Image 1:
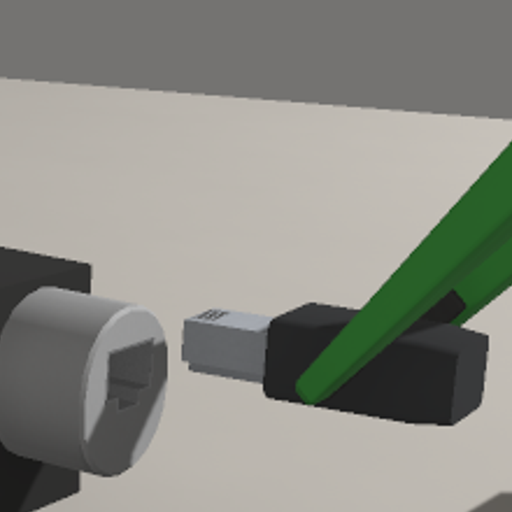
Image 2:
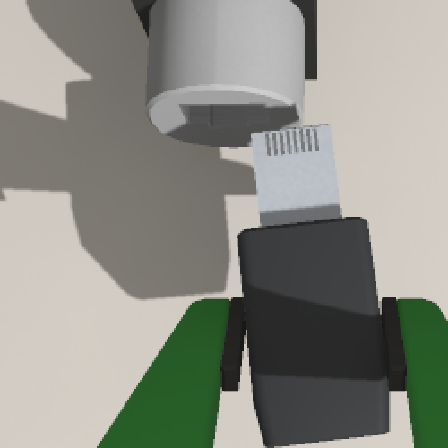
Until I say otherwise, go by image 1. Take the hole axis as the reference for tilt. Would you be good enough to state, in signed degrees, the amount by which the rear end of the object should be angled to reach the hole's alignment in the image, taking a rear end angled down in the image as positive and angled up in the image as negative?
+2°
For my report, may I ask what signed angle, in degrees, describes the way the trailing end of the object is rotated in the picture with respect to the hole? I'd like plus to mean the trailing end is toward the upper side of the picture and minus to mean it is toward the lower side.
+2°
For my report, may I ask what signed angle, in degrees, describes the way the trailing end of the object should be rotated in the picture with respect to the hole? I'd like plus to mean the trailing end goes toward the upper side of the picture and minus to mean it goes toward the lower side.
-2°
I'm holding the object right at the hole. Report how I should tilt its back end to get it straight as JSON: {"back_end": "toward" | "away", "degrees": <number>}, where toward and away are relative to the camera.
{"back_end": "toward", "degrees": 6}
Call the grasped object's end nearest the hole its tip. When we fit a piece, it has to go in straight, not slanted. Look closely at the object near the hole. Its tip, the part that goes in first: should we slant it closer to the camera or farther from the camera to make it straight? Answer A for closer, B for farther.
B
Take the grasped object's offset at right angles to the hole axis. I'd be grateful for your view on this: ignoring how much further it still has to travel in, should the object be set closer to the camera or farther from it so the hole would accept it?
closer
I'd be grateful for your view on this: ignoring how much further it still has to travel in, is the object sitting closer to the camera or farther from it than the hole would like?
farther
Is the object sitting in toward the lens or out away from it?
out
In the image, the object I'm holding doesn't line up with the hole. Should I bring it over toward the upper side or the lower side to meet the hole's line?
lower
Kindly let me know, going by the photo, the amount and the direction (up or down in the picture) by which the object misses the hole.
Up, 7.7 mm
